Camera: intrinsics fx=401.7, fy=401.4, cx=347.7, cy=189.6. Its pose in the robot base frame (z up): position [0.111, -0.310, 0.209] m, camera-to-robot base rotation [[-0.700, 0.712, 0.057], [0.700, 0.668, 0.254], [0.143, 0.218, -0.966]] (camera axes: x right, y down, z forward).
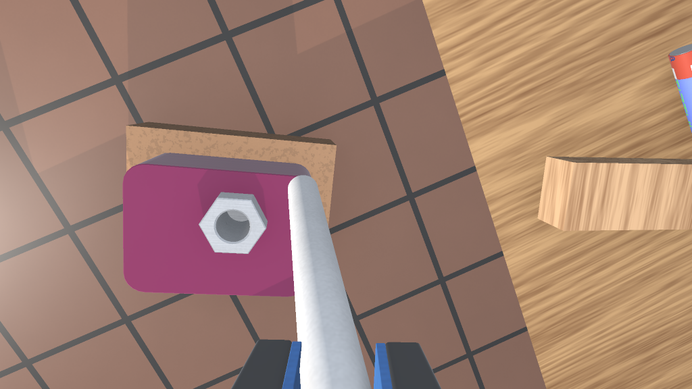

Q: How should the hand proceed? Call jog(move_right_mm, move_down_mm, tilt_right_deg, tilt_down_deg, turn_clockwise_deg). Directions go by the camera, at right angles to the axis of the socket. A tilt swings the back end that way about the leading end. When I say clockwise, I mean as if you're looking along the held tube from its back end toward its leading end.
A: jog(-24.8, 15.7, -1, -8, 0)

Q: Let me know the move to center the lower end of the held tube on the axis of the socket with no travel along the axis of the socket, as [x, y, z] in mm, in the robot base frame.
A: [28.7, -6.4, 0.0]

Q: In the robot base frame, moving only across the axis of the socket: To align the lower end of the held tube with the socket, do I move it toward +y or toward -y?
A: -y

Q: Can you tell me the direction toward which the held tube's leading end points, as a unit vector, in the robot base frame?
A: [-0.09, -0.12, -0.99]

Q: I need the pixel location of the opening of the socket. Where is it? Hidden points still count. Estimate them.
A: (232, 226)

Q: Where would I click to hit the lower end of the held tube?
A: (302, 189)

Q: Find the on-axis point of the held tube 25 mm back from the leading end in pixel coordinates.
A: (308, 222)

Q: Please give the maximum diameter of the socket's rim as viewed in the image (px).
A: 34

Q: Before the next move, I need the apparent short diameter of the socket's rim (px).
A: 31

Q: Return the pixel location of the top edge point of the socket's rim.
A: (231, 210)

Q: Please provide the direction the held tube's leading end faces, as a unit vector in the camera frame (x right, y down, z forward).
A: [-0.16, -0.35, 0.92]

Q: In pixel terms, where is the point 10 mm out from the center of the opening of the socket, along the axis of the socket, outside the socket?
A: (228, 235)

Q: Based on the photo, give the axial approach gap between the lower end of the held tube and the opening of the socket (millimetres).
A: 13

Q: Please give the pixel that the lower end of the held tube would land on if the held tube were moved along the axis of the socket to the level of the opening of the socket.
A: (301, 181)
